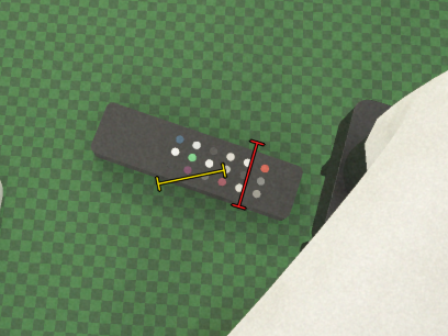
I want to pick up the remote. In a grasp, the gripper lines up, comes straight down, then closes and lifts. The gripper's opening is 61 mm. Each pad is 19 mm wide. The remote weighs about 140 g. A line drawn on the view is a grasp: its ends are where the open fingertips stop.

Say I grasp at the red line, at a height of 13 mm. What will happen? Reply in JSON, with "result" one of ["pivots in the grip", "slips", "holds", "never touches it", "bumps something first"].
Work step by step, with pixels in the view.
Open fingertips: (238, 206) and (257, 142)
Way in: clear.
The fingers overlap it by 7 mm from their tips.
Width at the pads: 49 mm
Once gripped, the pads press on it head-on.
Weight: about 140 g
Center of mass: (196, 161), 48 mm horizontally from the middle of where it's gripped
The pads can hold that.
Answer: {"result": "holds"}
